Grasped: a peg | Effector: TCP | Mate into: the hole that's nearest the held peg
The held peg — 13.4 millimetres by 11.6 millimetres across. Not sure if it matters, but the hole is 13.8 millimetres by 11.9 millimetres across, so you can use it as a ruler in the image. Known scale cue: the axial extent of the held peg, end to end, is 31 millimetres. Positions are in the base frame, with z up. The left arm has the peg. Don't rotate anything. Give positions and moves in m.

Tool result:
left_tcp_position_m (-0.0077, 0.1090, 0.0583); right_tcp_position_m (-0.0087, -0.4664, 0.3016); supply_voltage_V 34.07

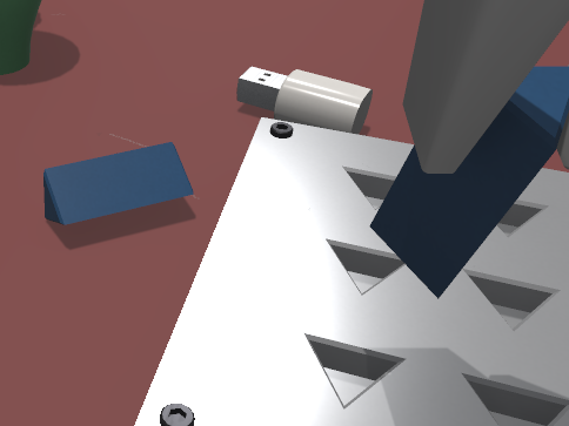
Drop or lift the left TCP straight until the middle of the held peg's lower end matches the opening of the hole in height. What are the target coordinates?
(-0.0077, 0.1090, 0.0356)
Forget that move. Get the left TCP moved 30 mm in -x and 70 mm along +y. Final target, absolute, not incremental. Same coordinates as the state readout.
(-0.0377, 0.1790, 0.0583)
